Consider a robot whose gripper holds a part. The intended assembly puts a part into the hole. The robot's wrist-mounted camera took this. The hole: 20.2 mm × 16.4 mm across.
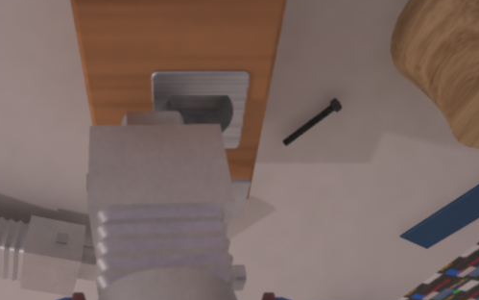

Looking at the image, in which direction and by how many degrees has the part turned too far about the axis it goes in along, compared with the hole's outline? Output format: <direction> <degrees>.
clockwise 2.5
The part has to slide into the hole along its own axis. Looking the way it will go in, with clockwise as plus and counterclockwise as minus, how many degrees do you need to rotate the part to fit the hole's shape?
-2.5°
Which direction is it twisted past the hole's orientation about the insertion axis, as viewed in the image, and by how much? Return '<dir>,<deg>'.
clockwise,2.5
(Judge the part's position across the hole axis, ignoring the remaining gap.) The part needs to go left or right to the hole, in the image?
Right
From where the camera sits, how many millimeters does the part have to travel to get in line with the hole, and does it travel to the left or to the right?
13.3 mm, to the right
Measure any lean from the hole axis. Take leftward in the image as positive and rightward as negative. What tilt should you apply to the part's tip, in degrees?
-4.4°
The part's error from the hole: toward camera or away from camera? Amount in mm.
Toward camera, 0.9 mm.
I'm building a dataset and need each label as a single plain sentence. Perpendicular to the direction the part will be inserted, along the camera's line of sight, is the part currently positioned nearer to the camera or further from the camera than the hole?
It is positioned nearer to the camera.
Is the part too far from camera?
No
